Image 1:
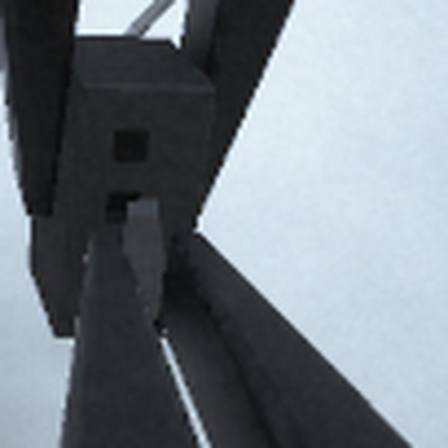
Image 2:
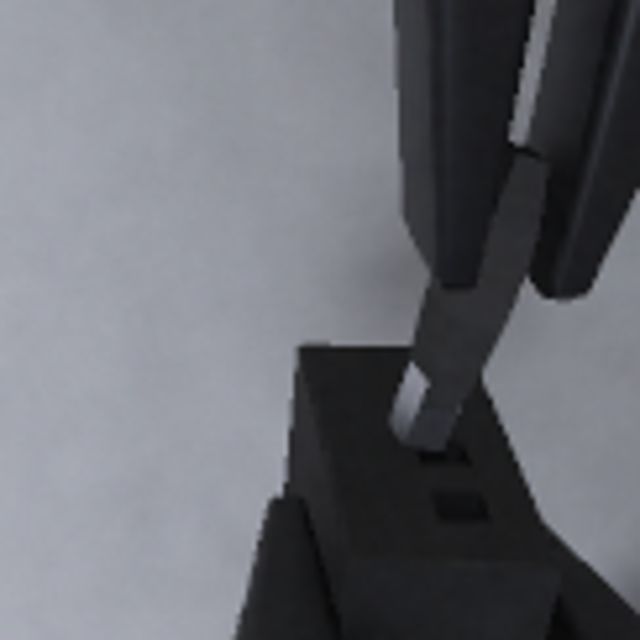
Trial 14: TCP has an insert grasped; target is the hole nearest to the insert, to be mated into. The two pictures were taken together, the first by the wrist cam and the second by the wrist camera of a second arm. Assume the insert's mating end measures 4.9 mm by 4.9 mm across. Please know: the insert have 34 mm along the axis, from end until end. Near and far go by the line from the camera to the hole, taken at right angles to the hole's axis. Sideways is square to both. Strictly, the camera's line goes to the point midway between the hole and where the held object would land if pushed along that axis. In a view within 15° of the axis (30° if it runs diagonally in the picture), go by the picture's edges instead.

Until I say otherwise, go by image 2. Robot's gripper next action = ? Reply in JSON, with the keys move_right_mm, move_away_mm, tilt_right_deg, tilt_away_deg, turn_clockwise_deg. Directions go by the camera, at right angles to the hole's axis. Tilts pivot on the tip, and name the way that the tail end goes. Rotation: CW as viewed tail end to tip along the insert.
{"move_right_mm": 3.1, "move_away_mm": 0.3, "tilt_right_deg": -12, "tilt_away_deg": -8, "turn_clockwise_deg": 11}
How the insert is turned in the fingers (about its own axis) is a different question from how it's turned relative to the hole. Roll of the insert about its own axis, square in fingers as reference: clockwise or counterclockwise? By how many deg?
Unclear from this view: somewhere between 16 deg clockwise and 19 deg counterclockwise. A closer look or another angle would help.
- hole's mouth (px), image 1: x=123, y=207
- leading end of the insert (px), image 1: x=143, y=213
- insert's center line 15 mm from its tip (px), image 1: x=143, y=262
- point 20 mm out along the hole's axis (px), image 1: x=155, y=264
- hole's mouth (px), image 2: x=441, y=451
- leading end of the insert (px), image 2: x=414, y=438
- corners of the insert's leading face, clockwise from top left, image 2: x=386, y=423, x=425, y=430, x=442, y=452, x=402, y=446
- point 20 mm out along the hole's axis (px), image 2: x=466, y=285
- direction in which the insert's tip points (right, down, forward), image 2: [-0.24, 0.83, 0.51]
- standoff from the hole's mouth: 1 mm
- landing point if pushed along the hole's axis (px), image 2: x=413, y=447
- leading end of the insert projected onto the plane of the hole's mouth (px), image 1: x=141, y=210
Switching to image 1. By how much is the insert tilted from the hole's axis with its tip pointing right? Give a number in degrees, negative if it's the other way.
14
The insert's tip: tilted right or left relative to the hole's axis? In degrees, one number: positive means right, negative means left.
14
